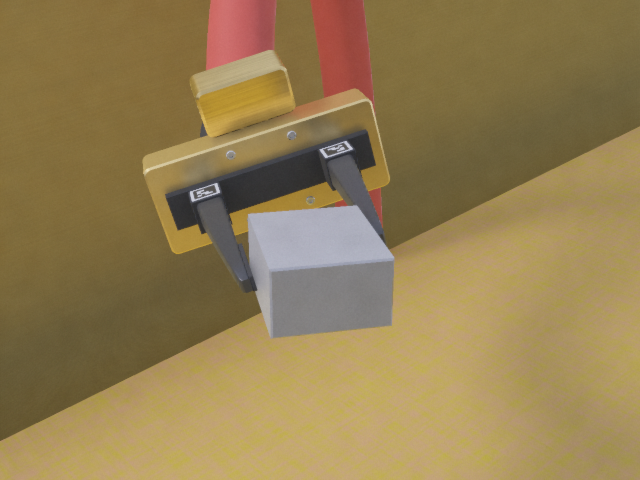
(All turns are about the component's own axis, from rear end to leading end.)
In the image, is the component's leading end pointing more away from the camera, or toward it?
Toward
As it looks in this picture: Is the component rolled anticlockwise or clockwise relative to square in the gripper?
Clockwise
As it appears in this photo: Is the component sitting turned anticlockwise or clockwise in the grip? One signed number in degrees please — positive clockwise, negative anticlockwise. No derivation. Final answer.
15
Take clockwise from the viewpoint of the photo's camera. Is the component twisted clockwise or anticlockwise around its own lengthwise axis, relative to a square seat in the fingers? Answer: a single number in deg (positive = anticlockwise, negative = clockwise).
-15
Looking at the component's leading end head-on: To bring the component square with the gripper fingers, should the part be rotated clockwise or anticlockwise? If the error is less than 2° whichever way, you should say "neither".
Anticlockwise
